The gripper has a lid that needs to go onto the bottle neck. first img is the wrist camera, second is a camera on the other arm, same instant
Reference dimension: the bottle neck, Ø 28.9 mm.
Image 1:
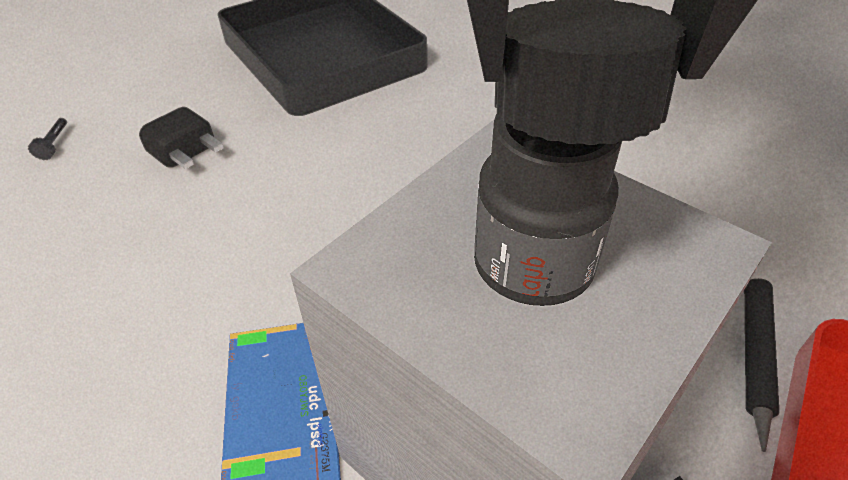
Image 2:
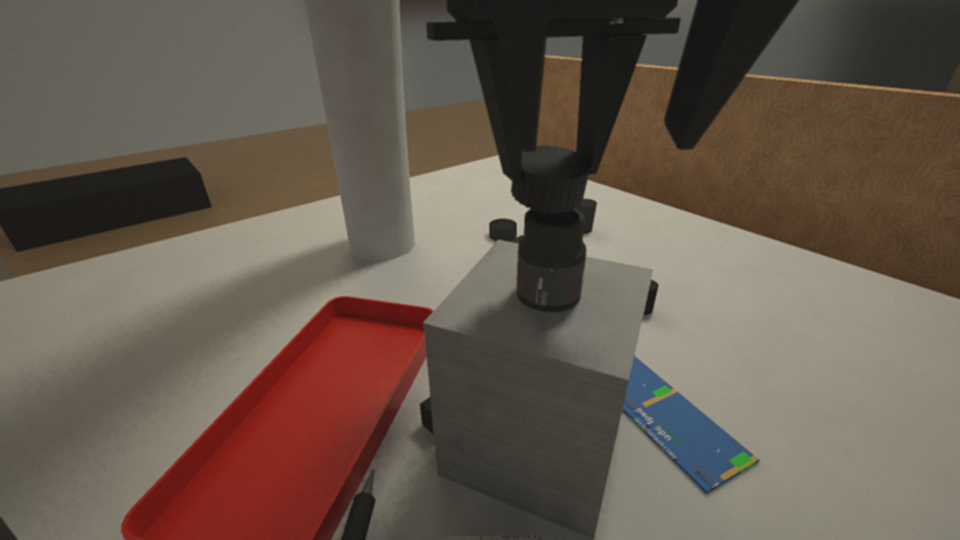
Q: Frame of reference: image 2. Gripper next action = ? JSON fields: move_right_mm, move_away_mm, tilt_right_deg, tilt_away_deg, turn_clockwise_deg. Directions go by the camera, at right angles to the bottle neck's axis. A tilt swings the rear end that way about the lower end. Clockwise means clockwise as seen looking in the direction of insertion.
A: {"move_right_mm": 4.5, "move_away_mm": -4.7, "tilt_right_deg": -5, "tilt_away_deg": 8, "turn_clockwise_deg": 0}
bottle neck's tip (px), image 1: (558, 124)
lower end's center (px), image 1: (578, 105)
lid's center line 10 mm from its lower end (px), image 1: (584, 58)
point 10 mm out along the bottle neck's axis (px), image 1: (564, 85)
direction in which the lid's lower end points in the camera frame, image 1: [0.04, 0.80, 0.60]
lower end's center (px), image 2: (546, 193)
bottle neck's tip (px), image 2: (554, 215)
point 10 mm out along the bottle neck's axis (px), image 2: (556, 195)
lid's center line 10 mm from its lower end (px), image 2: (550, 174)
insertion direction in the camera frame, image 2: [0.01, 0.86, 0.51]
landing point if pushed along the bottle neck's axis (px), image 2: (545, 211)
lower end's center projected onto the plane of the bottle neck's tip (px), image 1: (571, 140)
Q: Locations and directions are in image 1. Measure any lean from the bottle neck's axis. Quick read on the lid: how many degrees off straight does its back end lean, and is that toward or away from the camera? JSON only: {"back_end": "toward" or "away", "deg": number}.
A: {"back_end": "away", "deg": 9}
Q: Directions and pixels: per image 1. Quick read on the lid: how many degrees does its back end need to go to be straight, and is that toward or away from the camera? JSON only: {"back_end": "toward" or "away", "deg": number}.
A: {"back_end": "toward", "deg": 9}
